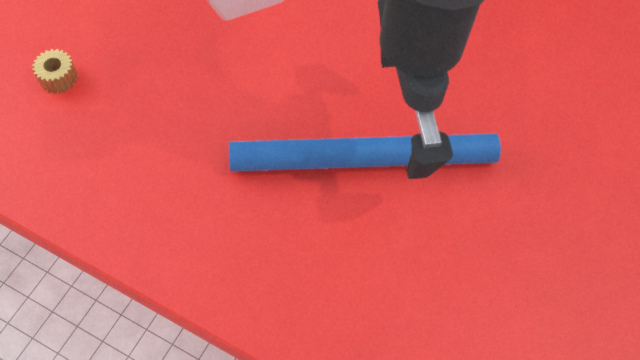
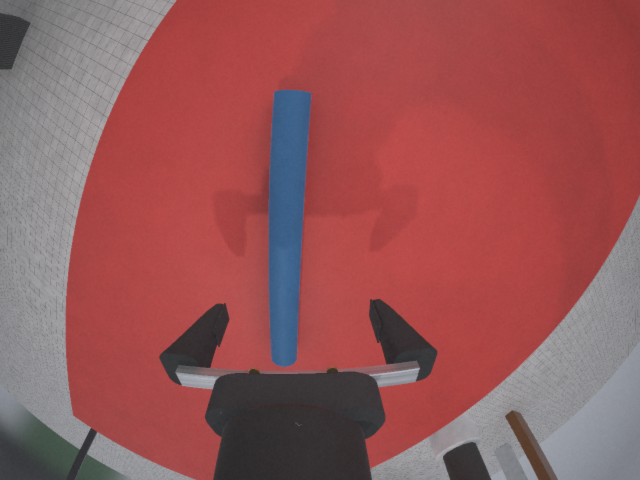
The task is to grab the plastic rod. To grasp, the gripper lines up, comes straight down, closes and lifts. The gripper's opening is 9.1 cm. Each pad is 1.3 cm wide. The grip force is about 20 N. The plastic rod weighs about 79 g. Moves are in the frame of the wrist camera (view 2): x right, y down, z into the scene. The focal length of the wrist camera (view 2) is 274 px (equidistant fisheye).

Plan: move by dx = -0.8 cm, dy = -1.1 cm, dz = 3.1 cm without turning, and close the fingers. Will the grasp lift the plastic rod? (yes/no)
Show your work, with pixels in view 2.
Open fingertips: (230, 286) and (351, 282)
Their height above the table: 1.2 cm
Way in: clear.
The fingers overlap it by 1.1 cm from their tips.
Width at the pads: 2.3 cm
Once gripped, the pads press on it about 5° from head-on.
Weight: about 79 g
Center of mass: (284, 250), 2.8 cm horizontally from the middle of where it's gripped
The pads can hold that.
Answer: yes
